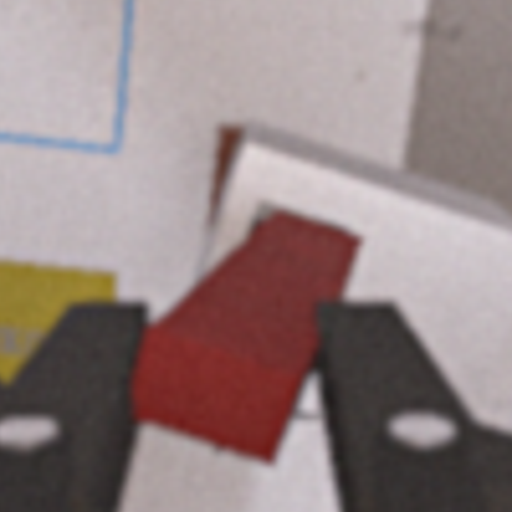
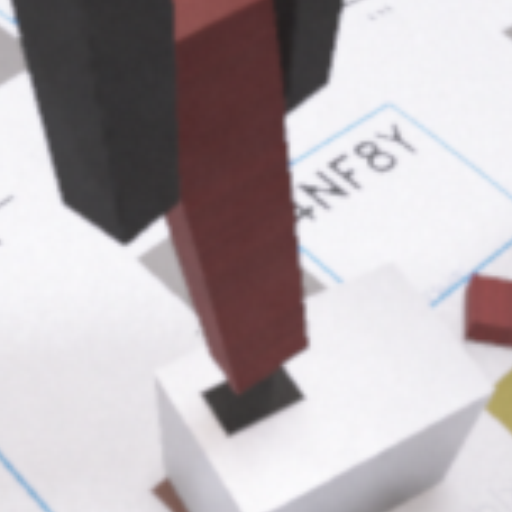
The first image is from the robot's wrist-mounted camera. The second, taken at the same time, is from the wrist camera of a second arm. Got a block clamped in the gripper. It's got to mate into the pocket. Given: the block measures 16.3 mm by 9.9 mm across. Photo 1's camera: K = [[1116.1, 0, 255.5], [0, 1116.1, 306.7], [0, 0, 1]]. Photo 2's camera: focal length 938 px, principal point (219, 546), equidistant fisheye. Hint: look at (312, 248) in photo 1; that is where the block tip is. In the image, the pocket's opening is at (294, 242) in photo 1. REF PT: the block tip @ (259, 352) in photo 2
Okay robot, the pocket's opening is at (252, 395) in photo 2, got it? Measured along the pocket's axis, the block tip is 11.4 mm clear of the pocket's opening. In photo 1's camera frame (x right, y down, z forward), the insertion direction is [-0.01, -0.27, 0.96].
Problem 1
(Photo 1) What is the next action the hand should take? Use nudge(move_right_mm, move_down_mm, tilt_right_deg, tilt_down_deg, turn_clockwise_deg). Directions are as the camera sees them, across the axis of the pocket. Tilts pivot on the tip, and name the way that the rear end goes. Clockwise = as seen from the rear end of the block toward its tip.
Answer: nudge(-2.7, 1.4, 10, 2, 2)
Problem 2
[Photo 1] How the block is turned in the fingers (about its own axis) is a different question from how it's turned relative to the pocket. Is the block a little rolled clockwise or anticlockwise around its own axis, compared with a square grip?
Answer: Clockwise
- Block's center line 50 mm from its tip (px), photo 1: (269, 311)
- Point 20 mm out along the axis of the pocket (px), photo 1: (299, 267)
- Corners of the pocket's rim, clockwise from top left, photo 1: (258, 197), (351, 228), (330, 286), (238, 256)
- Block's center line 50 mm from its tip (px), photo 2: (226, 200)
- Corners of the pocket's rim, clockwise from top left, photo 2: (198, 392), (276, 354), (307, 398), (228, 438)
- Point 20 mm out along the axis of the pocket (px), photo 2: (258, 341)
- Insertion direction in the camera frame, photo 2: [-0.02, 0.34, 0.94]
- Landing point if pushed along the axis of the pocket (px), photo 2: (256, 382)
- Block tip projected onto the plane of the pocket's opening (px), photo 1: (309, 235)
